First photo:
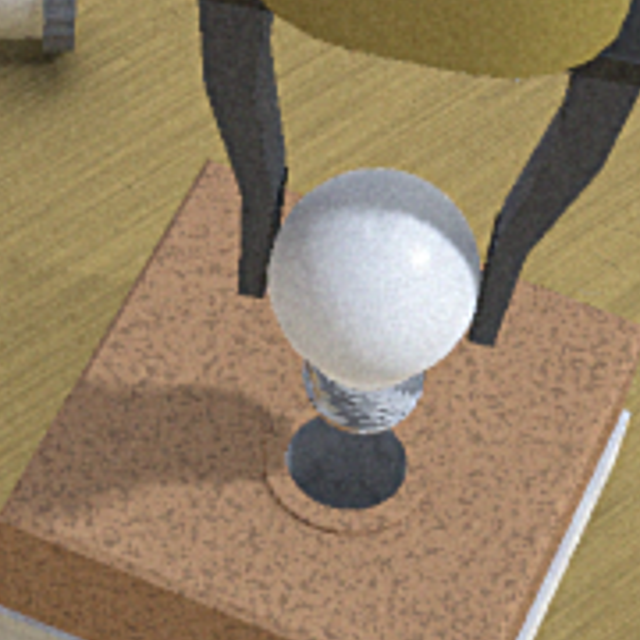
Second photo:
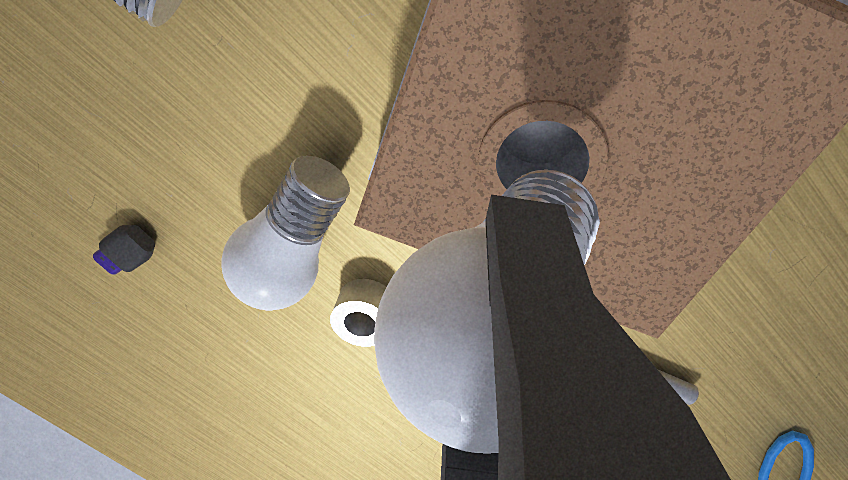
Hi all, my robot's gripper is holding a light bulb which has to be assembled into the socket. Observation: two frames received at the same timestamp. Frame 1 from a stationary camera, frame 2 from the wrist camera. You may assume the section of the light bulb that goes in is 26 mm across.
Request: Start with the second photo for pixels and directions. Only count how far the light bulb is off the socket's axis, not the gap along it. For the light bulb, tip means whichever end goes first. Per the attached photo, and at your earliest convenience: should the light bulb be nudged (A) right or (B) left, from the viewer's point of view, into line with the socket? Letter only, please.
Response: B
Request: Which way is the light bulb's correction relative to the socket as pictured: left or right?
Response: Left
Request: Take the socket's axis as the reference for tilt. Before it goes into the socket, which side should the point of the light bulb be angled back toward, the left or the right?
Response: It should be angled back toward the left.
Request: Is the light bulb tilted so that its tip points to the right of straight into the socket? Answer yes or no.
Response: yes
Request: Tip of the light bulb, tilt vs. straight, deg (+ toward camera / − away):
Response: -6°
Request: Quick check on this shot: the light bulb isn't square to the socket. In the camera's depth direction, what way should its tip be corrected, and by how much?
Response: Toward the camera, 6°
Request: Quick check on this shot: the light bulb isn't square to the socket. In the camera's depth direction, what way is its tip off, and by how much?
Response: Away from the camera, 6°
